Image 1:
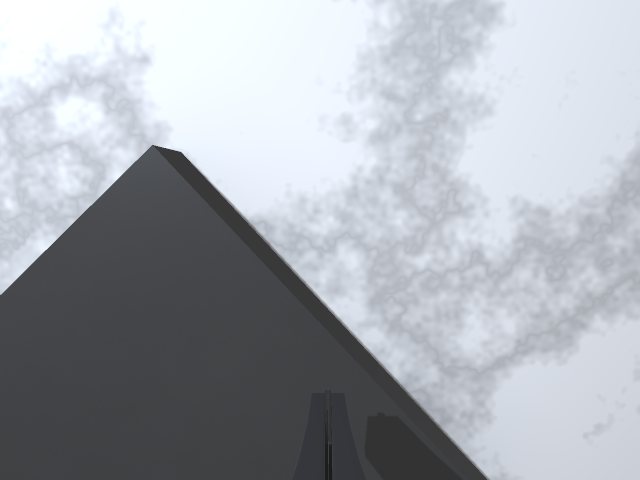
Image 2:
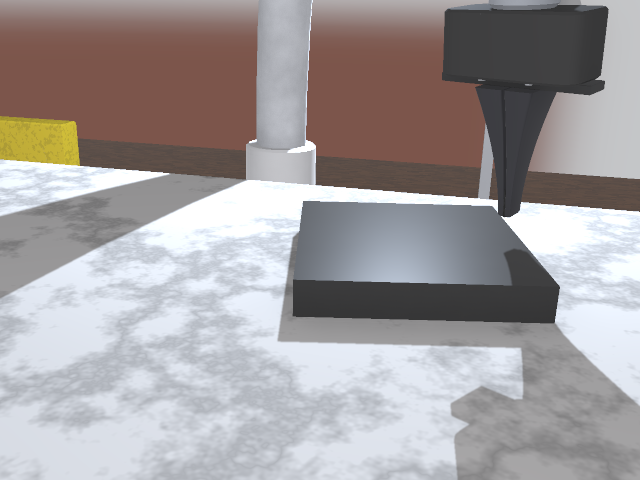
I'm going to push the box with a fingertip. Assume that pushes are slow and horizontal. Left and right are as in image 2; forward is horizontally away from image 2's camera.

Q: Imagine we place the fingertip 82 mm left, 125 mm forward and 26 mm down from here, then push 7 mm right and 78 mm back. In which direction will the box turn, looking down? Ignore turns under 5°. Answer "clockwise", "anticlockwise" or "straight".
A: straight
